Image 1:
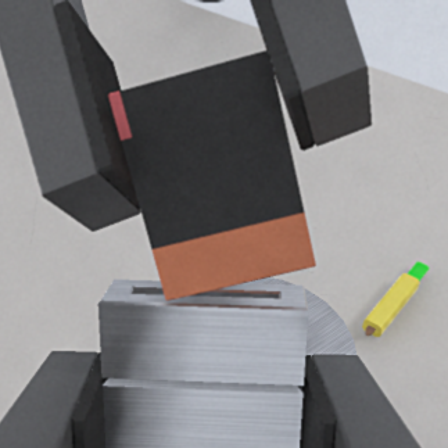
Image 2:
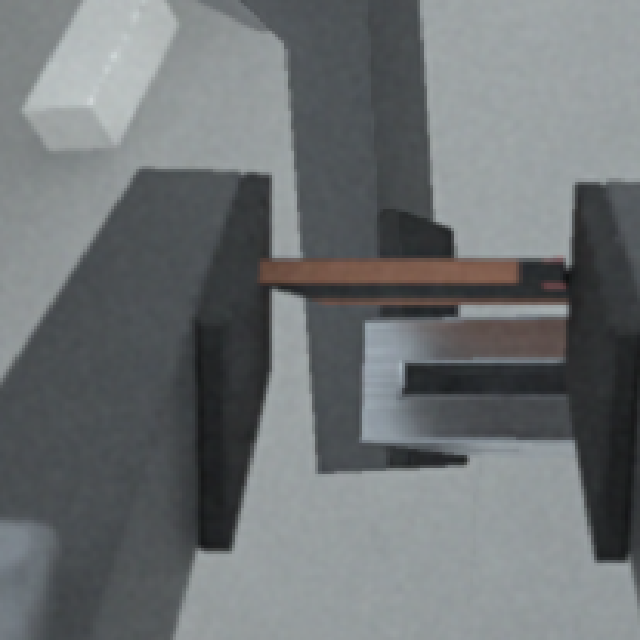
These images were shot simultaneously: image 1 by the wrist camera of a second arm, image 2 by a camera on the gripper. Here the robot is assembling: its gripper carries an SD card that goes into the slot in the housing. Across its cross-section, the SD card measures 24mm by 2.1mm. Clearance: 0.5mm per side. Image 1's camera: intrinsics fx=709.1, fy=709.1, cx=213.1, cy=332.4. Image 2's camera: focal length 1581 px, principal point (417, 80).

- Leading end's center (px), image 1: (240, 282)
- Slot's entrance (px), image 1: (205, 292)
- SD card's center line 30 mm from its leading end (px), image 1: (191, 86)
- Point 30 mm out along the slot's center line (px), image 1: (206, 107)
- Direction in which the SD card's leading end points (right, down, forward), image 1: [0.25, 0.93, 0.27]
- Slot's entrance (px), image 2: (521, 378)
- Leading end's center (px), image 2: (448, 293)
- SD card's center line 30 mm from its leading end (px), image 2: (411, 273)
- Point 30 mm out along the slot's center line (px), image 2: (403, 345)
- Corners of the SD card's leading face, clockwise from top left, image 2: (326, 283), (572, 282), (572, 304), (325, 304)
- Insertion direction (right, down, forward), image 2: [0.37, 0.26, 0.89]
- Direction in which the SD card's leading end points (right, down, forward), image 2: [0.12, 0.19, 0.98]
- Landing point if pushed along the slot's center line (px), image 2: (464, 299)
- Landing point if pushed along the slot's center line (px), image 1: (239, 309)

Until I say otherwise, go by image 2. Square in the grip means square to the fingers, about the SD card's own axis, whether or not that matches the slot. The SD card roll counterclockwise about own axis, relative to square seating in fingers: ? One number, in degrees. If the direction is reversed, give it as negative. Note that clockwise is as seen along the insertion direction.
1

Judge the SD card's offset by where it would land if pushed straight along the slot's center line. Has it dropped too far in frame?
No

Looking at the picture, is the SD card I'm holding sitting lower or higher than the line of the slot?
higher

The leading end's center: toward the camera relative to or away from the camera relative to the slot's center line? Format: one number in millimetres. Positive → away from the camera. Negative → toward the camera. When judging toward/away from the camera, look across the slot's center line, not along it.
8.2

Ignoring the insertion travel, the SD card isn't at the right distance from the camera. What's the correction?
Bring it closer to the camera.

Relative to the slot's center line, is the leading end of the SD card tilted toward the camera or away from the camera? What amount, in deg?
Away, 16°

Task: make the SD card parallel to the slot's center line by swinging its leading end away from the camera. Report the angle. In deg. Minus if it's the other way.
-16

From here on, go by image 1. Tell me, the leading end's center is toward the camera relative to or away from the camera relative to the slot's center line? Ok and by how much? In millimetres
Toward, 8.1 mm
